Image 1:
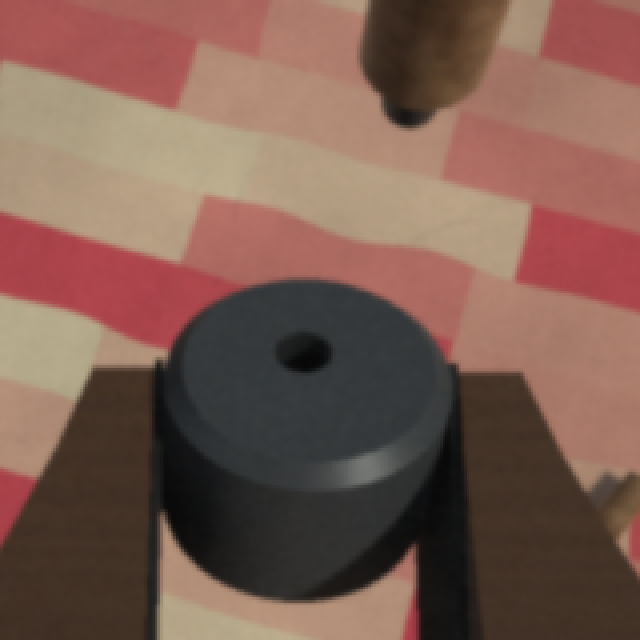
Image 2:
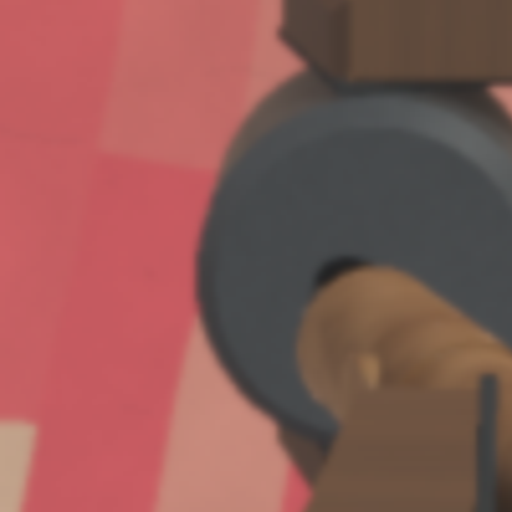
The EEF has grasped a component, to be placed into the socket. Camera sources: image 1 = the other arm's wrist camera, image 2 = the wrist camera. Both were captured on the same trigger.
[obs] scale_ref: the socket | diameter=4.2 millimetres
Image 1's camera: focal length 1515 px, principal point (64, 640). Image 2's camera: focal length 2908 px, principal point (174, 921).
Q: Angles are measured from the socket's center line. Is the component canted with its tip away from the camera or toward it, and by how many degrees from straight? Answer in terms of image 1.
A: Tip away from the camera, 21°

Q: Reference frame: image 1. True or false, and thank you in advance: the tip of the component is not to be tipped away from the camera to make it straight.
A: True

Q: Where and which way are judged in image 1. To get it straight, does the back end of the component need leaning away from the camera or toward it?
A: Away from the camera

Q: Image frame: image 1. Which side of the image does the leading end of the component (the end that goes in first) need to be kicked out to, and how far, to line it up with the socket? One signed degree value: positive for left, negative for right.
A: -3°

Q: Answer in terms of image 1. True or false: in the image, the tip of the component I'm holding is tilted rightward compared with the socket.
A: False

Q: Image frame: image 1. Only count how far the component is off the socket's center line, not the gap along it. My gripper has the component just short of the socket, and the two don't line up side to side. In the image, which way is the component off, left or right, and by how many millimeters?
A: Right, 4.9 mm

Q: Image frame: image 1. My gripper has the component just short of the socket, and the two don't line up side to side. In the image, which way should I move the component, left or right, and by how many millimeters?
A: Left, 4.9 mm

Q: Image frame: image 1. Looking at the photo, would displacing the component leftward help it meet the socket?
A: Yes
